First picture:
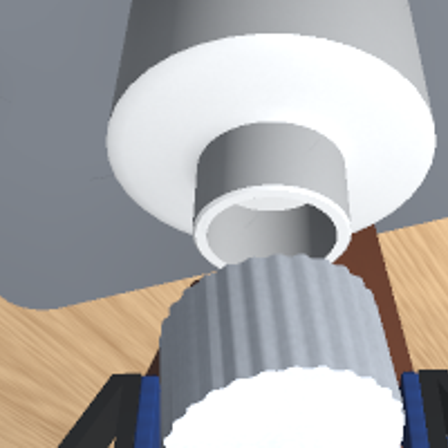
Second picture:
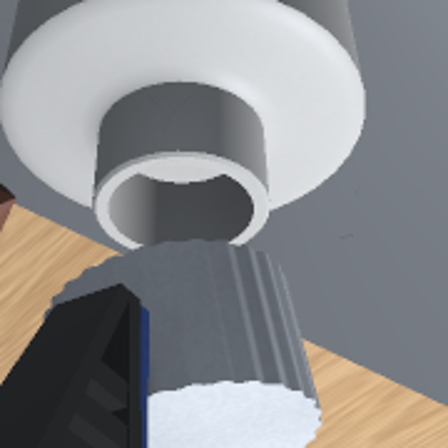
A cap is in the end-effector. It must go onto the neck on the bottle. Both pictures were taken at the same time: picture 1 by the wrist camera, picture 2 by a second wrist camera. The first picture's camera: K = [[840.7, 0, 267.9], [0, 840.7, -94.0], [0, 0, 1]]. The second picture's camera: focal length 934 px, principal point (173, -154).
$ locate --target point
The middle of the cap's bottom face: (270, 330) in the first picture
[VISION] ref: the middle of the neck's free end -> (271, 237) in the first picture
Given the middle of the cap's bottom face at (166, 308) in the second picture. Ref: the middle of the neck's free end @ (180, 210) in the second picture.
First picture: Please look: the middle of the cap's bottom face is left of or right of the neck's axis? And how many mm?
Left, 0.4 mm
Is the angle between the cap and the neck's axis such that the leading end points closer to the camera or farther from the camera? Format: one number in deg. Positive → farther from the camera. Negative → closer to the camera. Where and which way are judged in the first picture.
8
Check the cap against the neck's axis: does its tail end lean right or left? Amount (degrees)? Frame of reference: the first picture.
Right, 7°
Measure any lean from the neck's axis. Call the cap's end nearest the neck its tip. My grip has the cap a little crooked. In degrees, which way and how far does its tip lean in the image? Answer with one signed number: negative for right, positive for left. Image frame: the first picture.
7°
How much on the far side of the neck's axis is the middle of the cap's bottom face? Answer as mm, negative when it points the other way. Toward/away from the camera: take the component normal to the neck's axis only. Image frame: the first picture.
1.7
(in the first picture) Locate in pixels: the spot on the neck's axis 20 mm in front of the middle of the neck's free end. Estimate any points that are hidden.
(273, 374)
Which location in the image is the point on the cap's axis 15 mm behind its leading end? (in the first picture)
(285, 440)
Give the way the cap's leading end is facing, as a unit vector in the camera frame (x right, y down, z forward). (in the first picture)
[-0.12, -0.46, 0.88]
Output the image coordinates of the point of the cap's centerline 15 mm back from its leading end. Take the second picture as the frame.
(187, 441)
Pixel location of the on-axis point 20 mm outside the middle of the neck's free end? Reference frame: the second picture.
(179, 362)
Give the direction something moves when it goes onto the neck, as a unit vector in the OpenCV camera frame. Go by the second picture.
[0.01, -0.57, 0.82]
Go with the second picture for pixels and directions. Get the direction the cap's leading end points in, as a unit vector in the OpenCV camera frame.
[-0.16, -0.59, 0.79]
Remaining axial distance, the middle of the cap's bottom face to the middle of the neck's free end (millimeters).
13.3 mm
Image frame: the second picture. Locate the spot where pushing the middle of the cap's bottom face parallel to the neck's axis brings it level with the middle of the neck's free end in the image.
(168, 212)
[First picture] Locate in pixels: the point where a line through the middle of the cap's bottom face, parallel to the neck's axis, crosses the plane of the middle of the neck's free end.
(269, 244)
